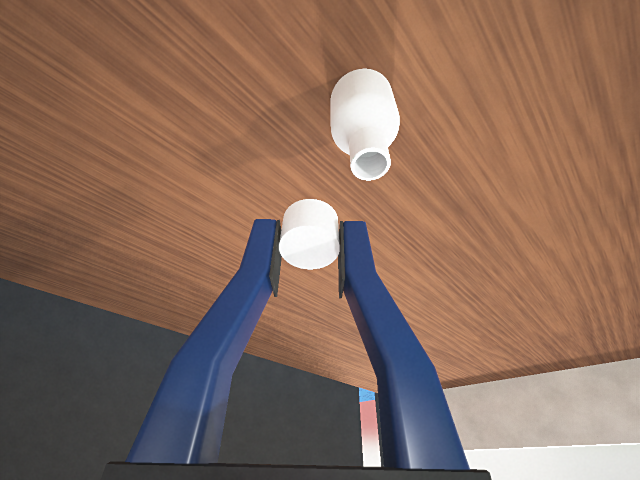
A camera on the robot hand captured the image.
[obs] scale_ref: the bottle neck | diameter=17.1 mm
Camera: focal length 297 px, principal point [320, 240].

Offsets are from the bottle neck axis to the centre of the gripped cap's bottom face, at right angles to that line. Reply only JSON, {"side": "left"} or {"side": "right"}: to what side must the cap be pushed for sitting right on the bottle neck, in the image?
{"side": "right"}

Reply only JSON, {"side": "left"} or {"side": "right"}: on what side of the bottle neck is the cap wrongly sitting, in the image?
{"side": "left"}

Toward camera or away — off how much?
11 mm away from the camera.

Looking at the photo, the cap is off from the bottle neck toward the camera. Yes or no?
No

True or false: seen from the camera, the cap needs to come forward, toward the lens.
True

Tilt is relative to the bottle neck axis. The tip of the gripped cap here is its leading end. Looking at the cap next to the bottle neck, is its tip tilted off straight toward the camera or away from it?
Its tip is tilted off away from the camera.
